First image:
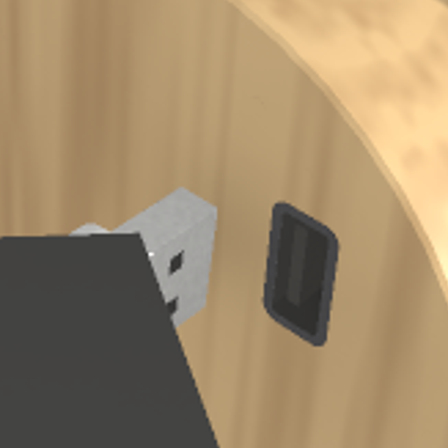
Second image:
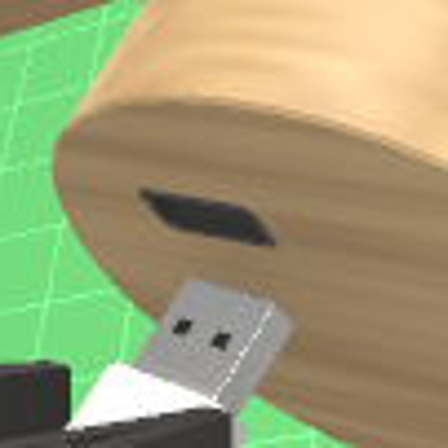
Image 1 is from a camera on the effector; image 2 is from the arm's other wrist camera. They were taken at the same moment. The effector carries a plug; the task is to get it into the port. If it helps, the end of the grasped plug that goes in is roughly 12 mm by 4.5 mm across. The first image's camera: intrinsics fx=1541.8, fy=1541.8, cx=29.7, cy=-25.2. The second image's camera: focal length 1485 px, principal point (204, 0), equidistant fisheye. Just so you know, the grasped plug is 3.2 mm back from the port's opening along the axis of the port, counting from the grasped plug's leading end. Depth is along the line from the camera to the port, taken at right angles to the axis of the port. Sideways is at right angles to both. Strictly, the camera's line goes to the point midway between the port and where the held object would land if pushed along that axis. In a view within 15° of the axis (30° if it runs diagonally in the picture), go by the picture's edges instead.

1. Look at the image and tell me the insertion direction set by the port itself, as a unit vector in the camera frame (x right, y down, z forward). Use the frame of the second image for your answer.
[0.46, -0.74, 0.49]

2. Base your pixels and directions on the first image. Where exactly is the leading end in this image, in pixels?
(194, 246)

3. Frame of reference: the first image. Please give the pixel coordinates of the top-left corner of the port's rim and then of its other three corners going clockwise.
(282, 209), (329, 237), (316, 338), (271, 309)

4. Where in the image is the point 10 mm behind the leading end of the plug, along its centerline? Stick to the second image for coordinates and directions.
(189, 380)

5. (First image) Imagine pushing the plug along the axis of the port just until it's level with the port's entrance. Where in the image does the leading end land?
(216, 229)

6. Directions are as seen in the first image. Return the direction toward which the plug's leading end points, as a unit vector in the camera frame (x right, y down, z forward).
[0.70, -0.32, 0.63]

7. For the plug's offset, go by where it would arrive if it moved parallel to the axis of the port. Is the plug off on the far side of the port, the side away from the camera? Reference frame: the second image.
Yes

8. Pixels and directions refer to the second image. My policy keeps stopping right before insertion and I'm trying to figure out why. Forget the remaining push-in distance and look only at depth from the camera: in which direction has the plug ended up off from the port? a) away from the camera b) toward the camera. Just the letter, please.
a

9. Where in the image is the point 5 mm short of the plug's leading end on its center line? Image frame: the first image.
(159, 270)

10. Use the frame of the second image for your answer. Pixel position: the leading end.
(242, 299)

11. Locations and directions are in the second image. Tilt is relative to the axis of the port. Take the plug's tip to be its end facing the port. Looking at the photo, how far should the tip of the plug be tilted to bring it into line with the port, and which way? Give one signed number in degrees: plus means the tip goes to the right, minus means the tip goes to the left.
-4°

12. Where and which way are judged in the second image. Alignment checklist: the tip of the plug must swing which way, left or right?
left

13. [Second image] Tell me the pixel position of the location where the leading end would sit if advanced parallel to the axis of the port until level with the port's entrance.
(256, 273)

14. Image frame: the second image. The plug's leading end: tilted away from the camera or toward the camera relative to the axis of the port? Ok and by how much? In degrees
Toward, 3°

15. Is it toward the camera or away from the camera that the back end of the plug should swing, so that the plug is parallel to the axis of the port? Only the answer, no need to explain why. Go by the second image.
Toward

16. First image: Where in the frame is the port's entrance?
(299, 275)

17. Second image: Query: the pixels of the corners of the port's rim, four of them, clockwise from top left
(146, 194), (245, 212), (269, 242), (170, 224)

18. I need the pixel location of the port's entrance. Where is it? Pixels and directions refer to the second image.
(206, 218)

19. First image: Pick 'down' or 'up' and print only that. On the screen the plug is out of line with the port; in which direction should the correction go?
down

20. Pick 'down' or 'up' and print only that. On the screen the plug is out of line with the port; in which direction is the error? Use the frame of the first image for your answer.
up

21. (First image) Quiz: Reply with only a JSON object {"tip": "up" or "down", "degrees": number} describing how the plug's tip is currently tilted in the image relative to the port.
{"tip": "down", "degrees": 3}

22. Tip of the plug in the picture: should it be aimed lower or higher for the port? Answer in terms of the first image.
higher
